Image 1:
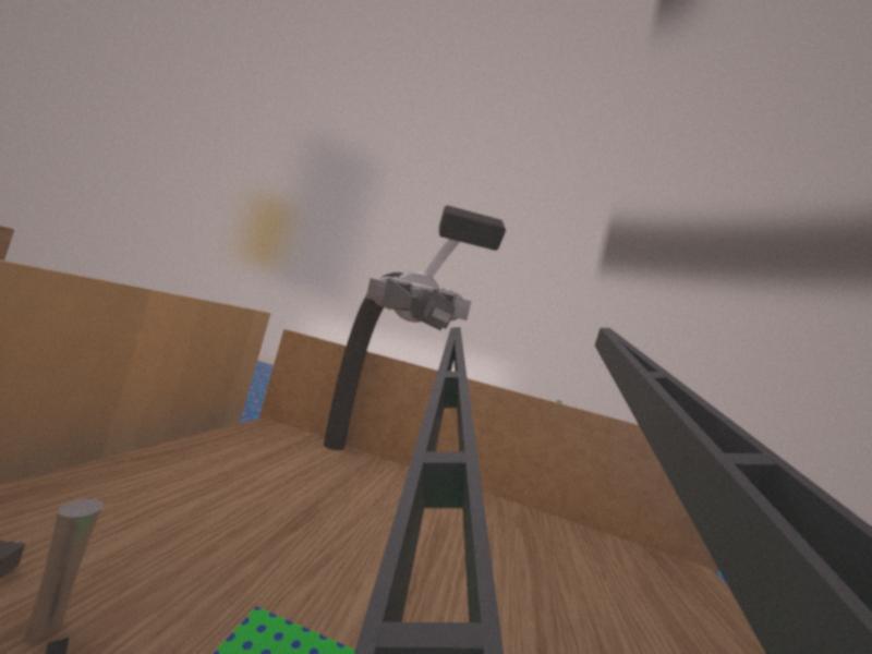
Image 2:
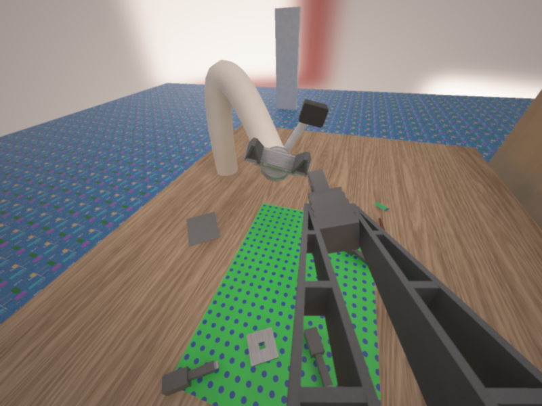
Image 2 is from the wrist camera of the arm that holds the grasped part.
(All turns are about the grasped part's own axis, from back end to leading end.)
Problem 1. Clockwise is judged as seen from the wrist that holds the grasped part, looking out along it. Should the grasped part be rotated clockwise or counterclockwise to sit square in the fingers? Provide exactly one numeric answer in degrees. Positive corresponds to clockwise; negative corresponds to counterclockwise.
13
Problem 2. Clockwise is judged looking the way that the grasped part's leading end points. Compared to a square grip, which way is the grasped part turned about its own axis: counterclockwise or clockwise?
counterclockwise
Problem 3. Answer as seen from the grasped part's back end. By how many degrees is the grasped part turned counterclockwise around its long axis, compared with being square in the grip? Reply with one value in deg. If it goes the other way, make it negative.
13
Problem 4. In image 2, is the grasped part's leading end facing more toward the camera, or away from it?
away
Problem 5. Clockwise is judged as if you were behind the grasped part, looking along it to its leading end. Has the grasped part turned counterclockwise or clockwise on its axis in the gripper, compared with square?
counterclockwise
